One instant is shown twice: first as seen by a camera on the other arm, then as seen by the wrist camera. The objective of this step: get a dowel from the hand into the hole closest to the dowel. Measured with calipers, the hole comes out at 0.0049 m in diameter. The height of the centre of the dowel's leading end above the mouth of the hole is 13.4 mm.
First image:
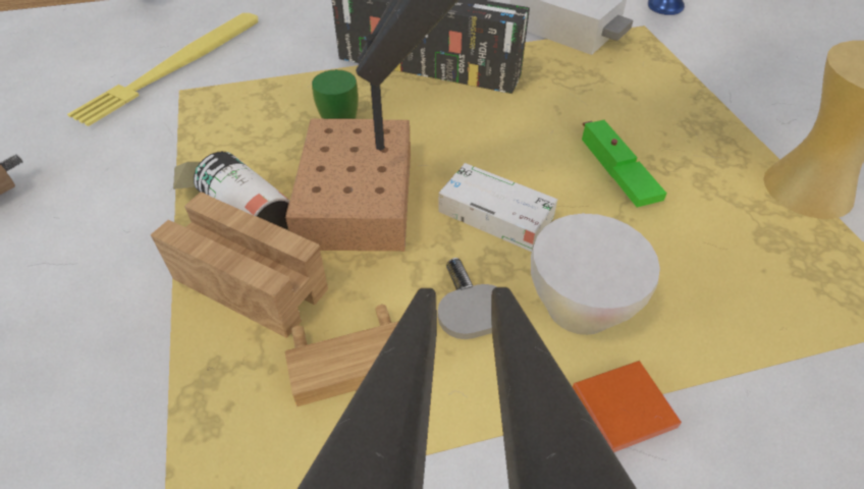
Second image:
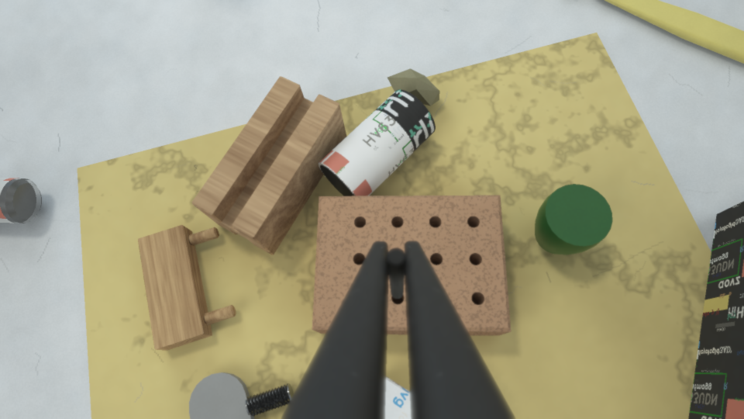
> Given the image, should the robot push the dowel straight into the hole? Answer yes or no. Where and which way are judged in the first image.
Yes. It's lined up and straight, so push it straight in.
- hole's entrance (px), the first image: (382,169)
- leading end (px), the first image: (380,148)
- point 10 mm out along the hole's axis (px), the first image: (380,153)
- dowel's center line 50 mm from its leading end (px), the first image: (372,53)
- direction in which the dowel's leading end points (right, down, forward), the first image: [0.00, 0.67, 0.75]
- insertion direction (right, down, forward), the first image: [0.00, 0.67, 0.75]
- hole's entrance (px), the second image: (397,297)
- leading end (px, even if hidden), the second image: (397,292)
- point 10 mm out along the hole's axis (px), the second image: (397,294)
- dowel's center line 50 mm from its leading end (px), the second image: (396,263)
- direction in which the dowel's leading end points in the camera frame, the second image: [0.06, 0.32, 0.94]
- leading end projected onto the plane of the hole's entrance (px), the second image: (397,297)
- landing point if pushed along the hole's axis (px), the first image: (382,169)
